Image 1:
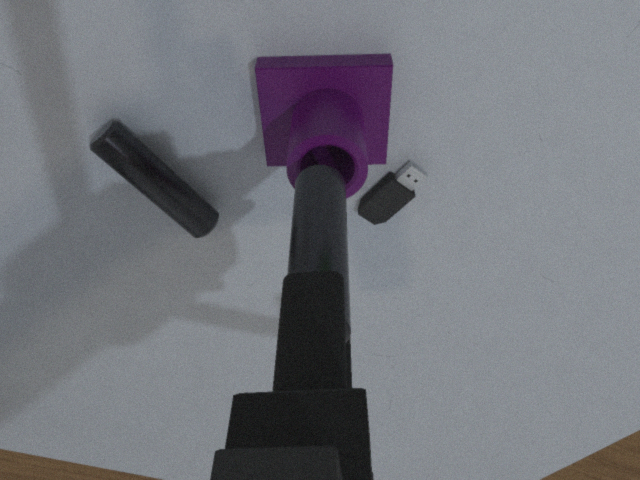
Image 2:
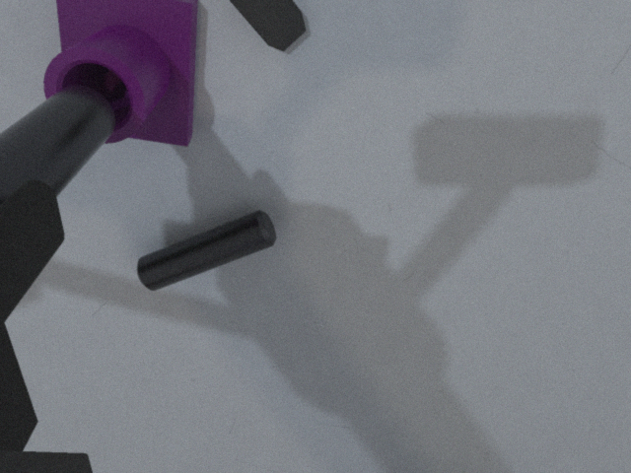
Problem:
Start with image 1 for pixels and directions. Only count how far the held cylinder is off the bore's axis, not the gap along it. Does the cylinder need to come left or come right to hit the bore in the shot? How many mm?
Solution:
Right, 3 mm
